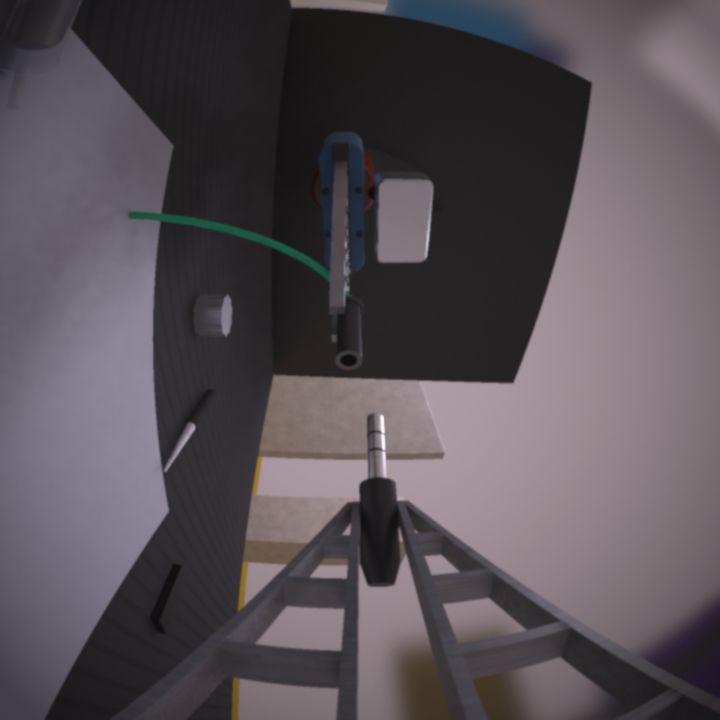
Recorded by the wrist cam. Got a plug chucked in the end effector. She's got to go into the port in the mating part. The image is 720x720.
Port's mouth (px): (348, 360)
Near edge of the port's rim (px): (348, 354)
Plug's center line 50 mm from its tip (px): (379, 540)
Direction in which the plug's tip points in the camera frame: [-0.02, -0.70, 0.72]
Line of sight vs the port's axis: 46 degrees
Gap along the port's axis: 12.7 mm
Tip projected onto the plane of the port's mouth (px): (373, 391)

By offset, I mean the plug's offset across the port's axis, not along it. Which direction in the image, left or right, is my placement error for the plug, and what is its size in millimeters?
Right, 9.1 mm

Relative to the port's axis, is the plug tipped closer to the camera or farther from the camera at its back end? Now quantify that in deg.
Closer, 2 degrees

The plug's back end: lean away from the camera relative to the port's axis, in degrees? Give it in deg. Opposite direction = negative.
-2

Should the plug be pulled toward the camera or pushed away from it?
pulled
